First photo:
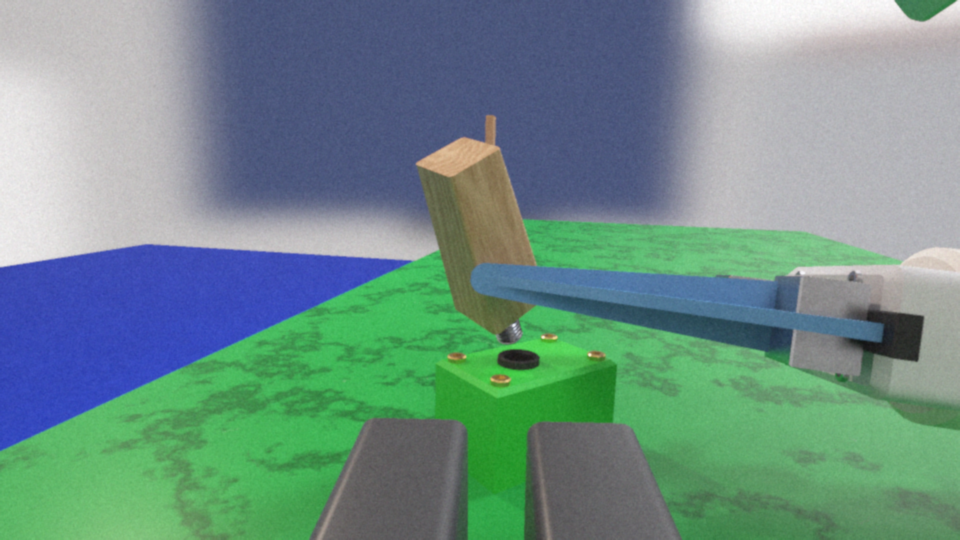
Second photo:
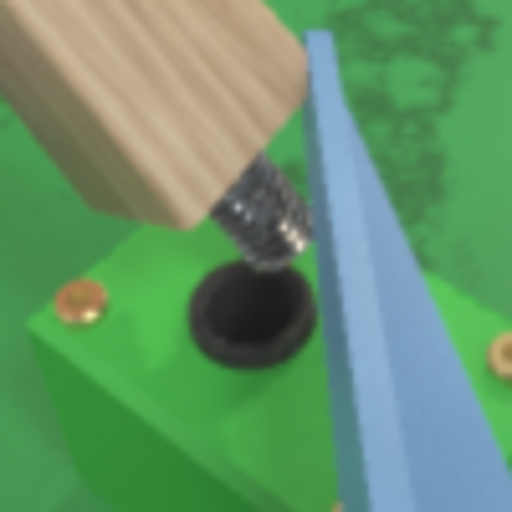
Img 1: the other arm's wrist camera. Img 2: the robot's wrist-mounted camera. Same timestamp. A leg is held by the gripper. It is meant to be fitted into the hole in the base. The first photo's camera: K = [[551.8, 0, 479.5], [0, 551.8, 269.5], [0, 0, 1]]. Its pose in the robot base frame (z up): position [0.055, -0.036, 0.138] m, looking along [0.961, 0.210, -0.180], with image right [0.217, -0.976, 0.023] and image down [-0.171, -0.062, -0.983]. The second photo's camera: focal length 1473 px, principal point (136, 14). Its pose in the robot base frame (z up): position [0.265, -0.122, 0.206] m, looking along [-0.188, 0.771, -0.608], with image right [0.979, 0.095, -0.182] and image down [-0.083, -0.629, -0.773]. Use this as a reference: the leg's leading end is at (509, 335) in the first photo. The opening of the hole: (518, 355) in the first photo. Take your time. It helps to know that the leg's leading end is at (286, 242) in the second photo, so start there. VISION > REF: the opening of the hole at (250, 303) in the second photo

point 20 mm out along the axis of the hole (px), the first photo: (520, 301)
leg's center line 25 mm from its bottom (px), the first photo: (494, 283)
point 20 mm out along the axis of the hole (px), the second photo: (225, 183)
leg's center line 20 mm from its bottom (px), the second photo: (184, 120)
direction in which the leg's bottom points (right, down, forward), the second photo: [0.60, 0.73, 0.31]
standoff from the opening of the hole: 5 mm
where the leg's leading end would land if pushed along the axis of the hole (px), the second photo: (291, 274)
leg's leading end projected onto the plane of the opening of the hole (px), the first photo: (509, 350)
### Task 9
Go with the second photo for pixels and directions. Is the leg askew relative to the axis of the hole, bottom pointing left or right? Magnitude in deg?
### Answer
26° right
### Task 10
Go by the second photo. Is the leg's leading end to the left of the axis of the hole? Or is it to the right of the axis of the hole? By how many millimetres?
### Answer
5 mm right
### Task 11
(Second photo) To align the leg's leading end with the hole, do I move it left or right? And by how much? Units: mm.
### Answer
5 mm left
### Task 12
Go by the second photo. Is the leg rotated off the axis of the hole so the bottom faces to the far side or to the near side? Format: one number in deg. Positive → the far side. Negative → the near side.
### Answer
-15
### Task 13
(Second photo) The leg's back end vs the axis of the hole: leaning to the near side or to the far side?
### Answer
far side
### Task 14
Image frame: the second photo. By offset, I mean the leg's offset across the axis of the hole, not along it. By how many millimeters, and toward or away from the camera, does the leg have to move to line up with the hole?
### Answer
3 mm toward the camera.
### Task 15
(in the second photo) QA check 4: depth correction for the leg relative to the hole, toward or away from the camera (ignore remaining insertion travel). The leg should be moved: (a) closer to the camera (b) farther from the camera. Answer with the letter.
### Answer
a
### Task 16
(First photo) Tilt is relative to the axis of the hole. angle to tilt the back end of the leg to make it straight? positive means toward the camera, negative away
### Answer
-27°
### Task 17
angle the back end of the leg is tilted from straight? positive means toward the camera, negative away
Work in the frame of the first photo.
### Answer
+27°
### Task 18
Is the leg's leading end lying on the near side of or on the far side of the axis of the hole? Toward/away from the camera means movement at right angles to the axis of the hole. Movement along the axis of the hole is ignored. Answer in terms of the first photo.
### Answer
far side
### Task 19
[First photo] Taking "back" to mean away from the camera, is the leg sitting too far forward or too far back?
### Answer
too far back
